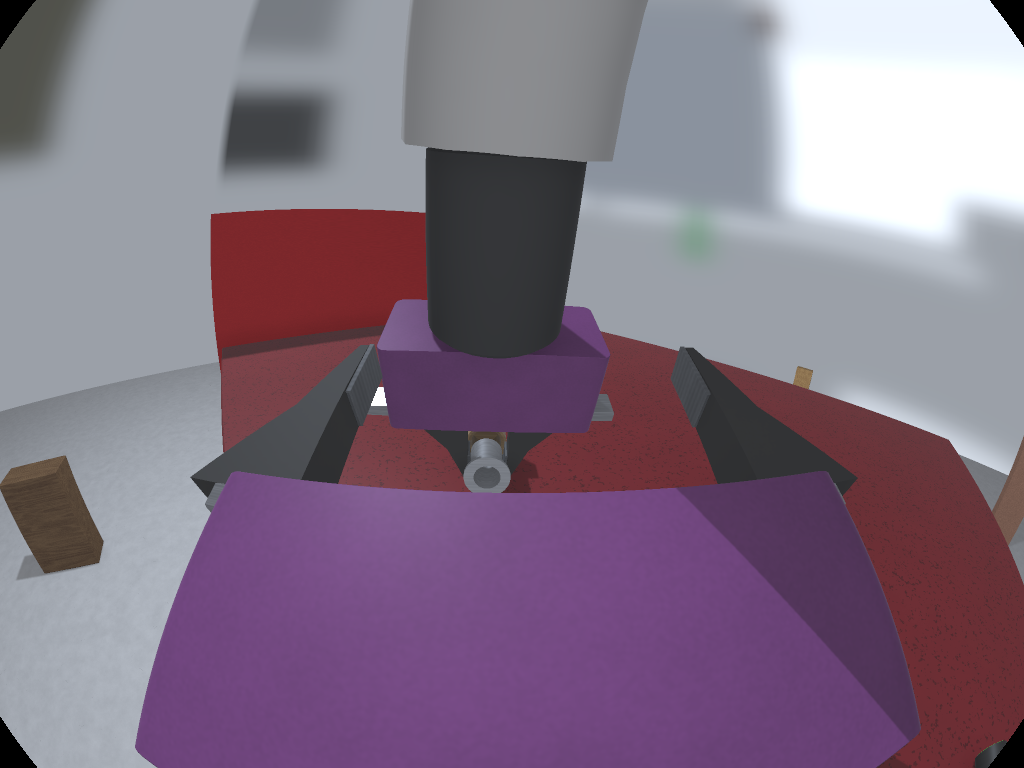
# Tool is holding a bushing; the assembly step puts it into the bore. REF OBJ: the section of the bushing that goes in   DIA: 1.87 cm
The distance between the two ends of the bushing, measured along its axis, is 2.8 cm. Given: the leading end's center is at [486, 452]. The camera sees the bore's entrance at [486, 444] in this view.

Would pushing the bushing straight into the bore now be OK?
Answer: Yes. It's lined up and straight, so push it straight in.
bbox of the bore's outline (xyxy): [470, 430, 501, 457]
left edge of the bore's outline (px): [470, 444]
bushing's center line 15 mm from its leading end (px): [486, 465]
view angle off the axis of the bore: 28°
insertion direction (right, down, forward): [-0.07, -0.32, 0.94]
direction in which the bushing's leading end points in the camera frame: [-0.07, -0.33, 0.94]
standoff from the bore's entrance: 10.1 mm
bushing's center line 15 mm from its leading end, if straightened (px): [486, 465]
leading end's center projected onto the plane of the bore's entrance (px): [486, 444]
